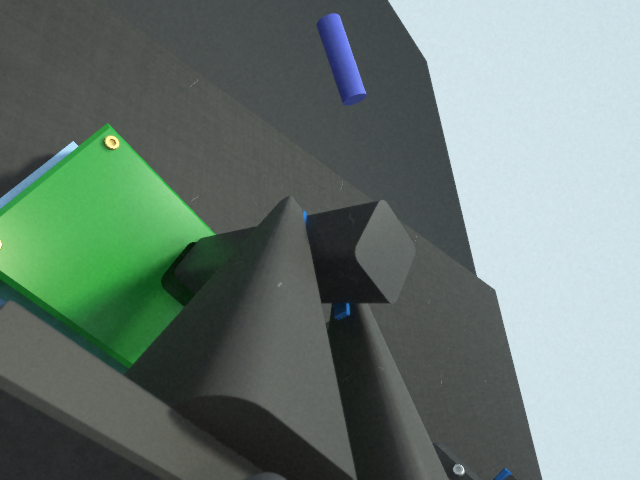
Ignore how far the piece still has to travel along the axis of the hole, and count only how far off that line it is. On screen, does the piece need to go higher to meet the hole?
No
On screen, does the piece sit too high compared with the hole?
Yes
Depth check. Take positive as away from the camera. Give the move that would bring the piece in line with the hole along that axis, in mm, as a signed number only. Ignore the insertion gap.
-4.1
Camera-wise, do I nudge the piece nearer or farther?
nearer
